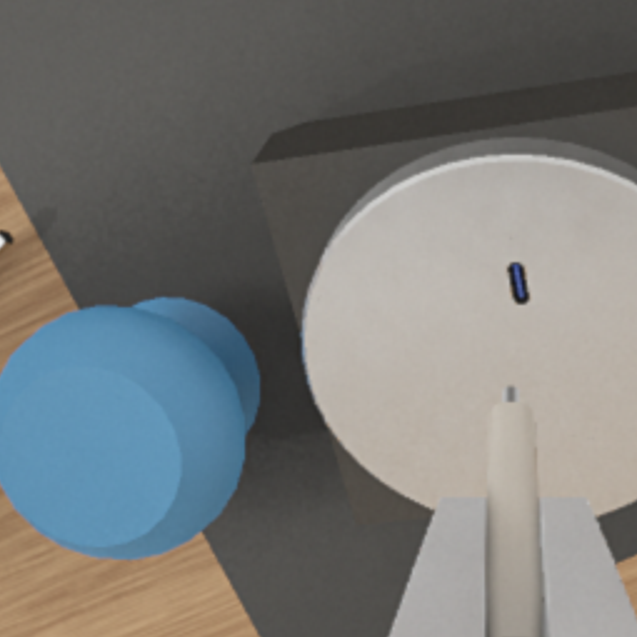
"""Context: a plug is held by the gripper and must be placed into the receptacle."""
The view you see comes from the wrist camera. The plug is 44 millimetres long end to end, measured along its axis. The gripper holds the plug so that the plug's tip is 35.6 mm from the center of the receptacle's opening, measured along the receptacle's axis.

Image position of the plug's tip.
[510, 408]

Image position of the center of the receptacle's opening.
[518, 283]

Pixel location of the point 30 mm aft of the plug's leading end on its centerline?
[513, 571]

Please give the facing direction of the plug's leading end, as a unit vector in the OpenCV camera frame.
[0.00, -0.40, 0.92]

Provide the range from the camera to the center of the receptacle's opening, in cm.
17.9 cm

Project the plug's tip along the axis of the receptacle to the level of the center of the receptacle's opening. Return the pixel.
[517, 283]

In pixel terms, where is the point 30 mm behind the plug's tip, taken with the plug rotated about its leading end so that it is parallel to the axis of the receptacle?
[502, 567]

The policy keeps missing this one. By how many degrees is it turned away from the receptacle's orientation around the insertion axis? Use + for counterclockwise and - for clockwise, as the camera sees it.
-10°

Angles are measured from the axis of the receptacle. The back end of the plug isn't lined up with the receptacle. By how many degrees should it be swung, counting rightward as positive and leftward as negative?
-2°

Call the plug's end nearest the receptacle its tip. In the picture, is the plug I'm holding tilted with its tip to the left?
Yes

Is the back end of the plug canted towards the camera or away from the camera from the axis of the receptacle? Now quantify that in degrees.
Away, 1 degree
